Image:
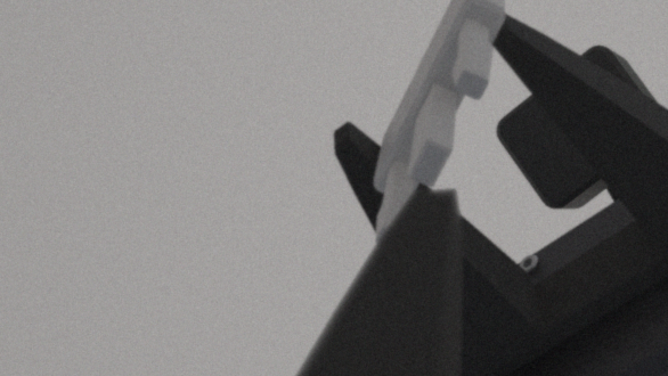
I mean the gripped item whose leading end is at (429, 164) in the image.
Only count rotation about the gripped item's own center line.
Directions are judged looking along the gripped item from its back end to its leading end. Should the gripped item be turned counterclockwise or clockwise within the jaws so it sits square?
counterclockwise
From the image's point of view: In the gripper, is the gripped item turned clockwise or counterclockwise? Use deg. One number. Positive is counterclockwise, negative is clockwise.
27
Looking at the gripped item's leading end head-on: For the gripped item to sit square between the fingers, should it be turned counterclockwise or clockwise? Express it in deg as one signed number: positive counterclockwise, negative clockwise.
-27
